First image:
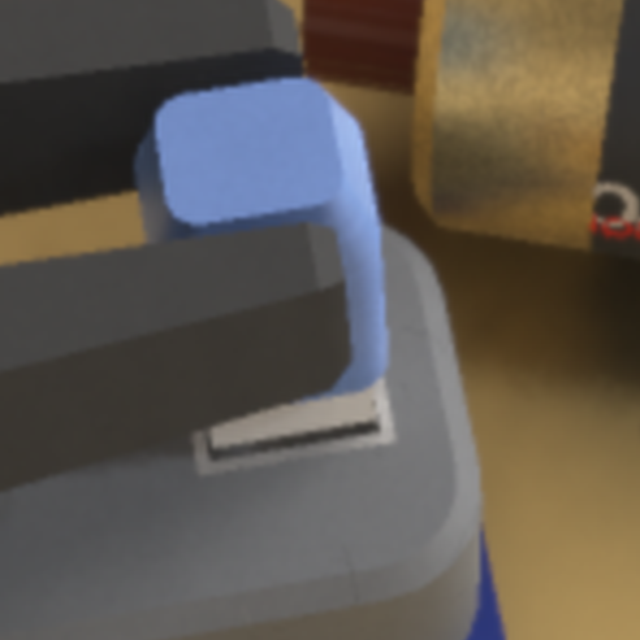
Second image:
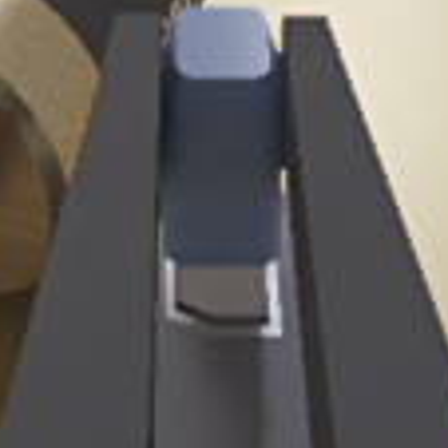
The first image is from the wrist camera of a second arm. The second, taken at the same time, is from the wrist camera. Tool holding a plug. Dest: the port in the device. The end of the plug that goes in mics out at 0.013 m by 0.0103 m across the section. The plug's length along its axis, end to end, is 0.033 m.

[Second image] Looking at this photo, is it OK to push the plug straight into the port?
Yes. It's lined up and straight, so slide it straight in.
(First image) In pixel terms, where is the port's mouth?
[284, 385]
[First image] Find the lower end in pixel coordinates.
[285, 377]
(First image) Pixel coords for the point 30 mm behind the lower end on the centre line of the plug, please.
[252, 173]
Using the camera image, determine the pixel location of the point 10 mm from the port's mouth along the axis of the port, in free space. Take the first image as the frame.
[275, 326]
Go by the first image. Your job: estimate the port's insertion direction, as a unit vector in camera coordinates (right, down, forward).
[0.00, 0.44, 0.90]
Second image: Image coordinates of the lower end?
[219, 267]
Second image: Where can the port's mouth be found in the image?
[221, 274]
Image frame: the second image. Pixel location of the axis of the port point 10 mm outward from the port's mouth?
[222, 209]
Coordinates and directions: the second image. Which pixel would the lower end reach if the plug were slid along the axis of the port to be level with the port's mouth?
[219, 273]
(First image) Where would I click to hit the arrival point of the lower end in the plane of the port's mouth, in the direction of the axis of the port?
[286, 383]
